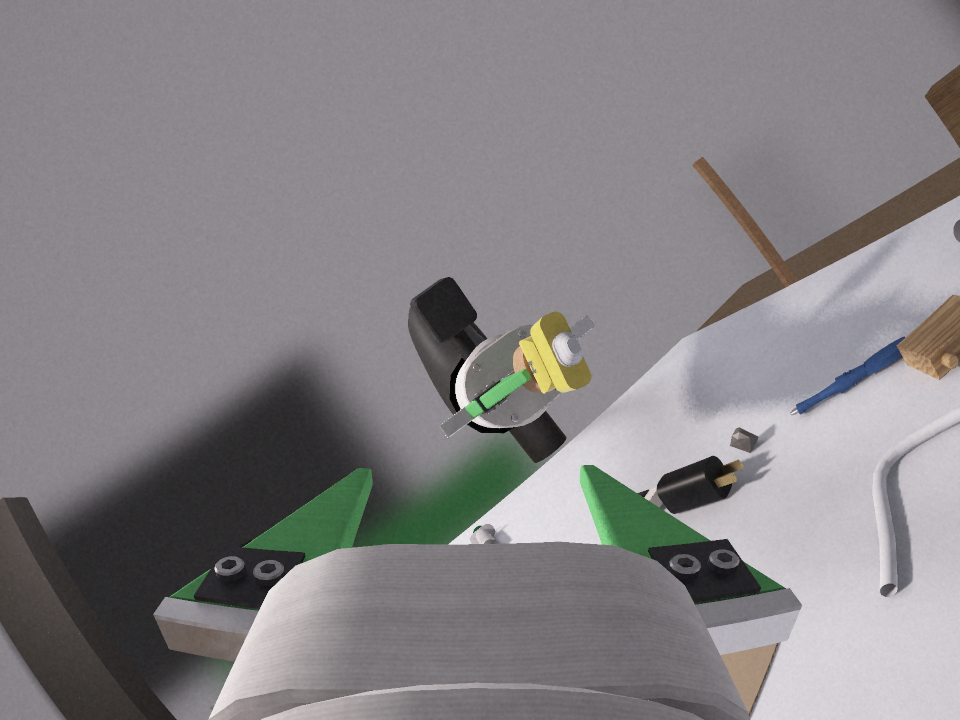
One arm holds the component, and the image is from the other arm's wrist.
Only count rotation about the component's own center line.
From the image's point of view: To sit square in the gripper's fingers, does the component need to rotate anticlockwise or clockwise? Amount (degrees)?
Anticlockwise, 12 degrees
